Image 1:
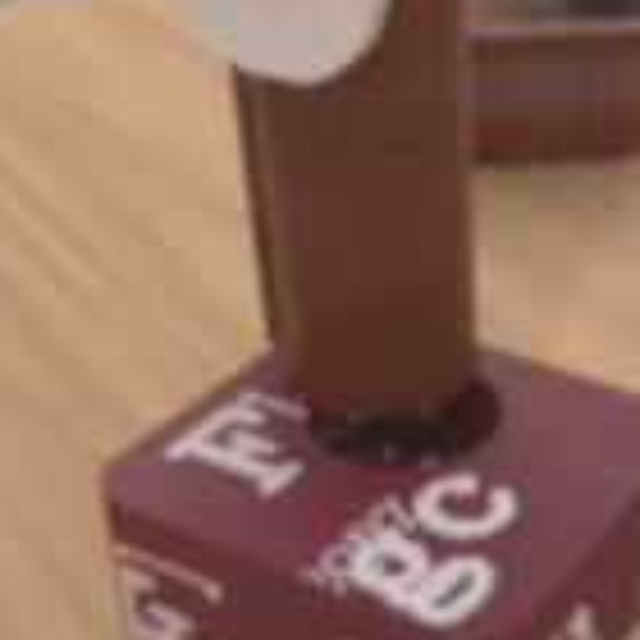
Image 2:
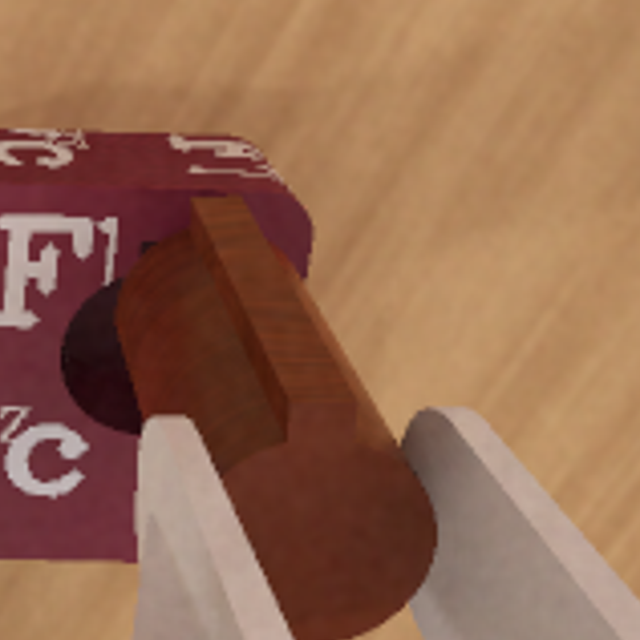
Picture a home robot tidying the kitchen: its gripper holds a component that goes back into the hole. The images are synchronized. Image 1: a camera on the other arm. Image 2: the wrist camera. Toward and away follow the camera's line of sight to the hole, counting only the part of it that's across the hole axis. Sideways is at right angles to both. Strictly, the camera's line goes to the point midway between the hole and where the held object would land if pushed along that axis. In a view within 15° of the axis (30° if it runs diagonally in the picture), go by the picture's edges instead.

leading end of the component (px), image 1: (385,360)
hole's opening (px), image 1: (405,411)
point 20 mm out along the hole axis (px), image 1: (399,255)
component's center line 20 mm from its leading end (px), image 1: (373,209)
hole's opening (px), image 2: (152,354)
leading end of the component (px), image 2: (209,311)
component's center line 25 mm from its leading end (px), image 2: (252,409)
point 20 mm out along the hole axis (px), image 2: (187,434)
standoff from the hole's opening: 1.6 mm
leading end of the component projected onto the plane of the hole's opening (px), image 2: (206,305)
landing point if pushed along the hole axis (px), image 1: (386,372)
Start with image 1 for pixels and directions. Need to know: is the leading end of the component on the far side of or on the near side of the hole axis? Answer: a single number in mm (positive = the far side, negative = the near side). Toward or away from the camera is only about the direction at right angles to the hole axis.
8.4
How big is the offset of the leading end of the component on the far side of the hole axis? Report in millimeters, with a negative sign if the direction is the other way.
8.4
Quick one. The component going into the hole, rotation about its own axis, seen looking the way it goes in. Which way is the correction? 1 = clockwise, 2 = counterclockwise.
1
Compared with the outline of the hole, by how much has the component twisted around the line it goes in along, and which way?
Anticlockwise, 4°.
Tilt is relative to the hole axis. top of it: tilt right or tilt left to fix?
right
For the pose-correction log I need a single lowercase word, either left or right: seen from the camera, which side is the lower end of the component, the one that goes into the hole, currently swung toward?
right
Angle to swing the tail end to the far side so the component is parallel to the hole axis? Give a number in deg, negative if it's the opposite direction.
2
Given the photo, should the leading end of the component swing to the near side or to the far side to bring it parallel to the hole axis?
near side
